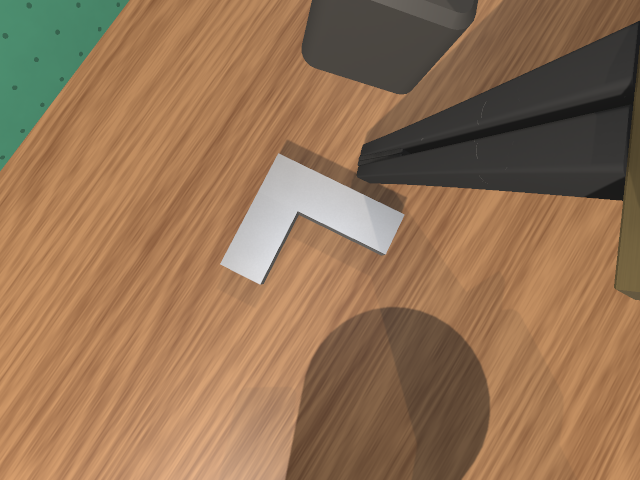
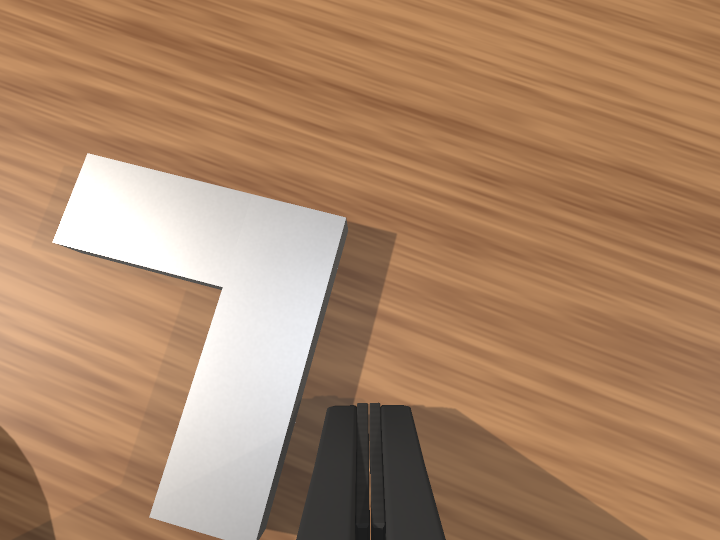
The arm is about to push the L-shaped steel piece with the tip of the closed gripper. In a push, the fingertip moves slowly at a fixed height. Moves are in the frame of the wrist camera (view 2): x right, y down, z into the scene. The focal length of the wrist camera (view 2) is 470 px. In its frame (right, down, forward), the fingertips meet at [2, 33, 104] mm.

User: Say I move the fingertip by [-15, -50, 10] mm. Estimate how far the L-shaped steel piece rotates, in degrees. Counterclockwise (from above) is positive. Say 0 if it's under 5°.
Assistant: 17
